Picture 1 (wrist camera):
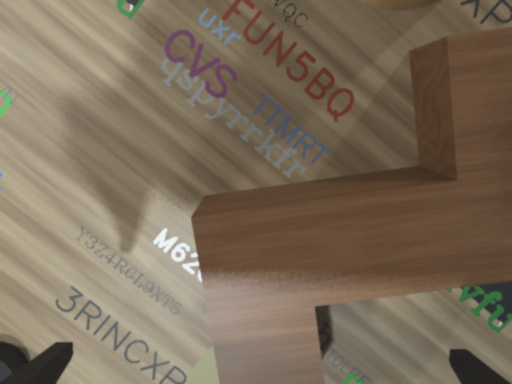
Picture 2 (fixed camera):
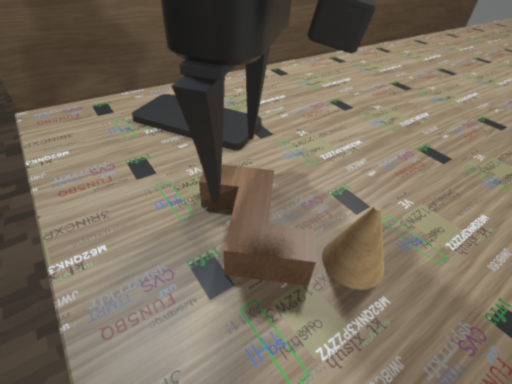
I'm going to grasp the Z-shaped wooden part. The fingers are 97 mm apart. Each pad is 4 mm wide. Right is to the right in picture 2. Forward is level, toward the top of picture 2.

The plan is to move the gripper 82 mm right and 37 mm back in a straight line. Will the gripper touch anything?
No.
